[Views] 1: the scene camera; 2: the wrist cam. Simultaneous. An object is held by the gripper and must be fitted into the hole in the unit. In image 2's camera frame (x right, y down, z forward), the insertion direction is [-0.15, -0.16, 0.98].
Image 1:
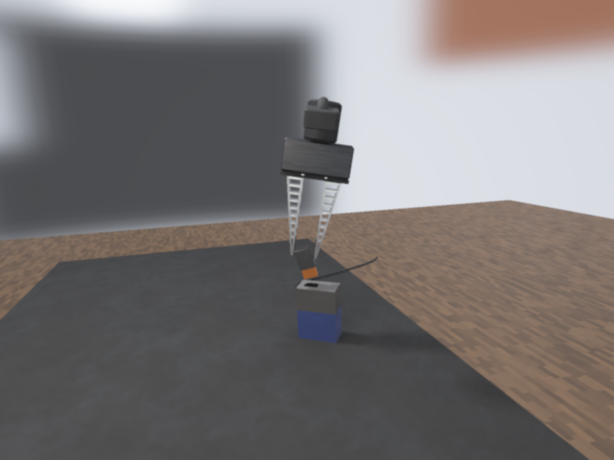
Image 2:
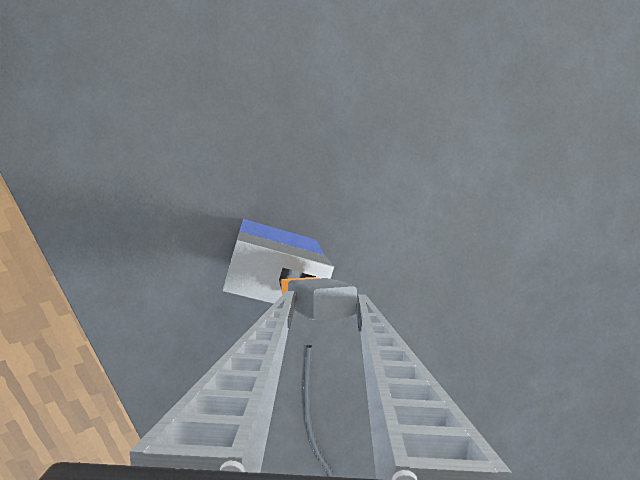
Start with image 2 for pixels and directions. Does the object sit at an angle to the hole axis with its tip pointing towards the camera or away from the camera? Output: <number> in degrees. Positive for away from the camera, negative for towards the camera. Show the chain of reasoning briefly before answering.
Tip at (298, 289)
50 mm back along its center line: (334, 302)
If it were straight, that would be at (309, 319)
The difference has a component of 4.5 px towards the camera
At about 1.98 px/mm, that's 4.5 / 1.98 = 2.3 mm
Its tail end leans asin(2.3 / 50) = 3° that way, so its tip points away from the camera
=> +3
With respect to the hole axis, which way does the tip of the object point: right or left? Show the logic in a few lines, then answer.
Tip at (298, 289)
50 mm back along its center line: (334, 302)
If it were straight, that would be at (309, 319)
The difference has a component of 29.6 px right
At about 2.1 px/mm, that's 29.6 / 2.1 = 14.1 mm
Its tail end leans asin(14.1 / 50) = 16° that way, so its tip points left
=> Left
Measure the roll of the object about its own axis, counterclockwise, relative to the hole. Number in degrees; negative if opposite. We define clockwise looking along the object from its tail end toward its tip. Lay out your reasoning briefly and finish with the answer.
Across its tip, its midline runs from (298, 278) to (298, 301)
Matched to the hole, that would run from (301, 278) to (296, 300)
So it's rolled about 15° counterclockwise
=> +15
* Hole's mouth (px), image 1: (311, 284)
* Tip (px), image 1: (311, 275)
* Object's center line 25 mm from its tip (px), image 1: (306, 262)
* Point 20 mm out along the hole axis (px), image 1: (311, 273)
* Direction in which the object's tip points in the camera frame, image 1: [0.31, 0.87, 0.40]
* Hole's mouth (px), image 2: (296, 282)
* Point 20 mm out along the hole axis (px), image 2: (299, 291)
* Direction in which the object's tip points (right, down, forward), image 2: [-0.40, -0.01, 0.92]
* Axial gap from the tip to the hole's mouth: 16.2 mm
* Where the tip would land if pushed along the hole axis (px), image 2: (296, 282)
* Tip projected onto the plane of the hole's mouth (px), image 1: (311, 284)
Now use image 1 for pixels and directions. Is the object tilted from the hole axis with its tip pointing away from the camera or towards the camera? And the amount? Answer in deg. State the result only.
7° away
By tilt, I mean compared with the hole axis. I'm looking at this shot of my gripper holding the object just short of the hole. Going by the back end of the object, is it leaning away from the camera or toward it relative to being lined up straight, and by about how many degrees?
Toward the camera, 7°
